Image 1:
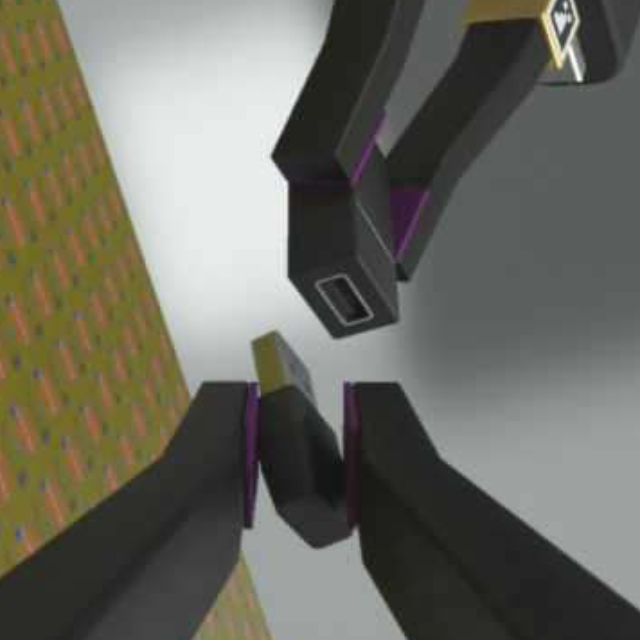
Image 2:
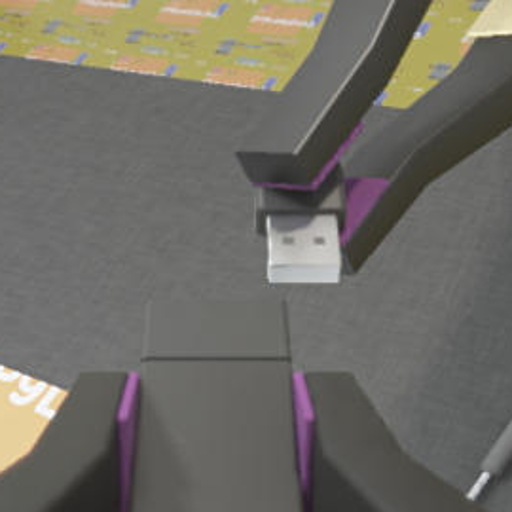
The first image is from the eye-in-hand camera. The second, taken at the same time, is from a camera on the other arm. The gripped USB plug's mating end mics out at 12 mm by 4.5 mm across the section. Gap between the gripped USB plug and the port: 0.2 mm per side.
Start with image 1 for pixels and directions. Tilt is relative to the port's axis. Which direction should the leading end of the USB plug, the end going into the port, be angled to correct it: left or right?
right

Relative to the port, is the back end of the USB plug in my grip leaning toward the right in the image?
Yes

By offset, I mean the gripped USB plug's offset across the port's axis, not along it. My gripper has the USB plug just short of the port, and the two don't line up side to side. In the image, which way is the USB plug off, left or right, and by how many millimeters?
Left, 11 mm

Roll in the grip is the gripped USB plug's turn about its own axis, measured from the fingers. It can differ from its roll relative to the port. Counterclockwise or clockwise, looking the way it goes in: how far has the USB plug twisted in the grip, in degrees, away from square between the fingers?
counterclockwise, 25 degrees

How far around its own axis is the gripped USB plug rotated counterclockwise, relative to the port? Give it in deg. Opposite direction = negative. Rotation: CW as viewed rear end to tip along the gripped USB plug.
-1

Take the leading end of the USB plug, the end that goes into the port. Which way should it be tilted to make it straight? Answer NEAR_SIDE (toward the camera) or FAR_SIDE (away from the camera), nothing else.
NEAR_SIDE

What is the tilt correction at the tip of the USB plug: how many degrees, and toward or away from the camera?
5° toward the camera

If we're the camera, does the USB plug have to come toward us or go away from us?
away from us

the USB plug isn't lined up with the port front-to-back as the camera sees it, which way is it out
forward, toward the camera
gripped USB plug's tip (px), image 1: [280, 355]
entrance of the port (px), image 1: [344, 300]
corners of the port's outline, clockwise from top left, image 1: [317, 283], [343, 275], [371, 316], [345, 323]
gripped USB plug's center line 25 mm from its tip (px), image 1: [309, 494]
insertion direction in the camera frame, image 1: [0.01, -0.77, 0.64]
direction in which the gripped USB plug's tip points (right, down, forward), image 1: [-0.16, -0.70, 0.69]
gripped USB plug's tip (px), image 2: [304, 274]
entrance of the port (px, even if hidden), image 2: [216, 331]
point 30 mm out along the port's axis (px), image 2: [216, 218]
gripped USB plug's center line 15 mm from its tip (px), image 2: [300, 211]
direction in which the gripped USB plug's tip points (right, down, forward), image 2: [0.00, 0.77, -0.63]
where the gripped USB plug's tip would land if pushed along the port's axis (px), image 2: [313, 355]
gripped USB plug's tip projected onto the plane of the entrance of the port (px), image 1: [282, 256]
